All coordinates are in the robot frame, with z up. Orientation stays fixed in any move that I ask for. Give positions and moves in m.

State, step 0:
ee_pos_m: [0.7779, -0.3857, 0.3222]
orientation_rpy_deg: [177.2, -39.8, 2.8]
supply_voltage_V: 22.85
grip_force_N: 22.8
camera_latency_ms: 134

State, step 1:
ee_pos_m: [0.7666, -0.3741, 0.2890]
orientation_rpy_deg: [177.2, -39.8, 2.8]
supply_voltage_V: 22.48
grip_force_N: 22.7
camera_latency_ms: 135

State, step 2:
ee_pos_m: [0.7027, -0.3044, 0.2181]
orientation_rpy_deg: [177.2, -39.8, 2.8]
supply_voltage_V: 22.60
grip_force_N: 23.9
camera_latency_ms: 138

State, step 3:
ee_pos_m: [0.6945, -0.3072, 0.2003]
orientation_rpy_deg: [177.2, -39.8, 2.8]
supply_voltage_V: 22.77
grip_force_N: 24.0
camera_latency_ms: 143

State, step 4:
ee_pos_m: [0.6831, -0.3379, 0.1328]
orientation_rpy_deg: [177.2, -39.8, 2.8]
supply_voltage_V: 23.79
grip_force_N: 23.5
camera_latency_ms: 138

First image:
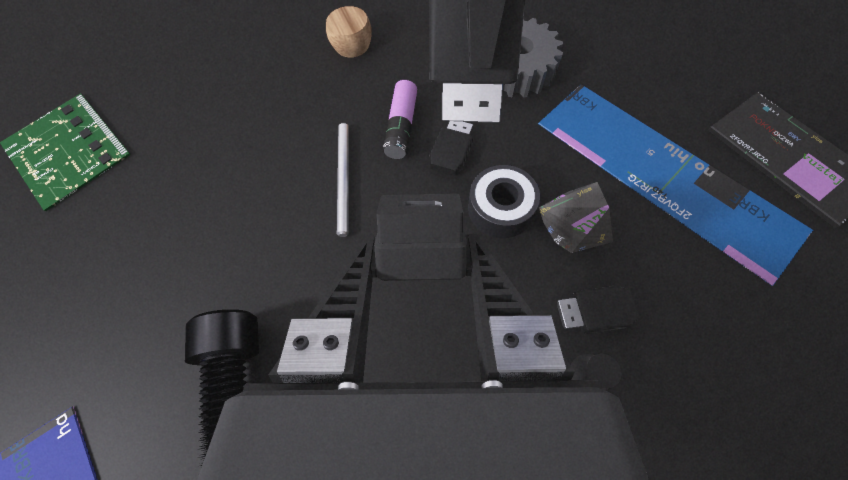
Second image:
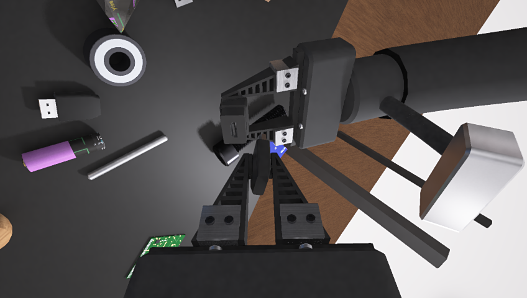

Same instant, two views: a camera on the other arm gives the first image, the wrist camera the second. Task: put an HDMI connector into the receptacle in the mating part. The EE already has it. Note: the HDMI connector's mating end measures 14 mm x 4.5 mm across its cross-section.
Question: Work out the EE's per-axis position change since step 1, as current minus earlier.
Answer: [-0.0835, 0.0362, -0.1562]
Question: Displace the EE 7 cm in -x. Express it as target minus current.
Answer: [-0.0700, 0.0000, 0.0000]
